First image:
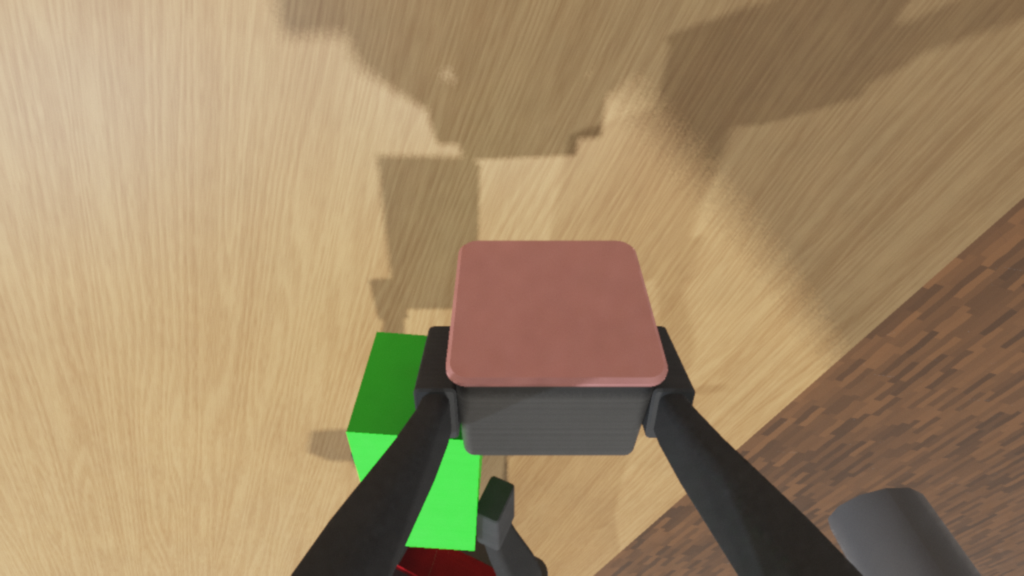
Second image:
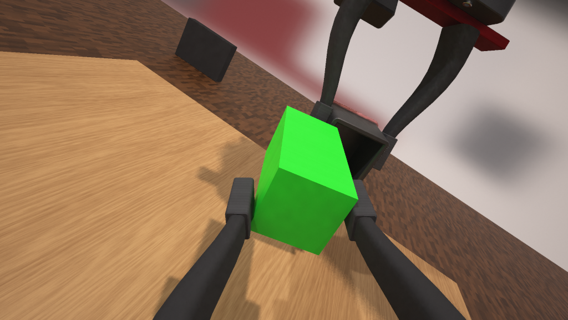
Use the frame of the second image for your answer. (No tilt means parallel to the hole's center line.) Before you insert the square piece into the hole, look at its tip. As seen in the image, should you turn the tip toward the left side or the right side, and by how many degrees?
The left side, 2.7 degrees
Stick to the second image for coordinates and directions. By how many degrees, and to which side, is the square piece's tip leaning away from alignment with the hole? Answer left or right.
2.7 degrees, right
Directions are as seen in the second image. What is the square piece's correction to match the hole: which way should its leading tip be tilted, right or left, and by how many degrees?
Left, 2.7 degrees
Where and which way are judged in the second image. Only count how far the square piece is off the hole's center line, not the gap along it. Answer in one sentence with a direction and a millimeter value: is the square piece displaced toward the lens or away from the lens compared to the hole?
It is displaced 20 mm toward the lens.
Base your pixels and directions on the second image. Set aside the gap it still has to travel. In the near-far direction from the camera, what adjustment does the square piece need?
Move it farther from the camera.
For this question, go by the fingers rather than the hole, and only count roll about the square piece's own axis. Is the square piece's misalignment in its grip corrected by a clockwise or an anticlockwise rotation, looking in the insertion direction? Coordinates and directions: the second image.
Anticlockwise
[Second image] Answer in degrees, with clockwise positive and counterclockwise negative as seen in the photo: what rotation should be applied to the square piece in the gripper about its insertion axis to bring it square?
-22.1°
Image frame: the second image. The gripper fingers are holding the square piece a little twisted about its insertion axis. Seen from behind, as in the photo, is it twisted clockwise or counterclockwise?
Clockwise
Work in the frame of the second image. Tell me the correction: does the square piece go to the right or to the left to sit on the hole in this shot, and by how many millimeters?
To the right, 24 millimeters
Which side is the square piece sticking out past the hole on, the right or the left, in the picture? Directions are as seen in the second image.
left
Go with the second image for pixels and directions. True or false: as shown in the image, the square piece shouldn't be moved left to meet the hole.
True
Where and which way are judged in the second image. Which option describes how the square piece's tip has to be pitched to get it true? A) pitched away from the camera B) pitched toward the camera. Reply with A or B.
B
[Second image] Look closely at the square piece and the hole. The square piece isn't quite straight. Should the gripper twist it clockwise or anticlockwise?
clockwise
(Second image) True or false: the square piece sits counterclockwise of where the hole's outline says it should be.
True.
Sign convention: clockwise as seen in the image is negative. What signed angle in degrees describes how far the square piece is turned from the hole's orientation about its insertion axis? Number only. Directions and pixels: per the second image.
2.3
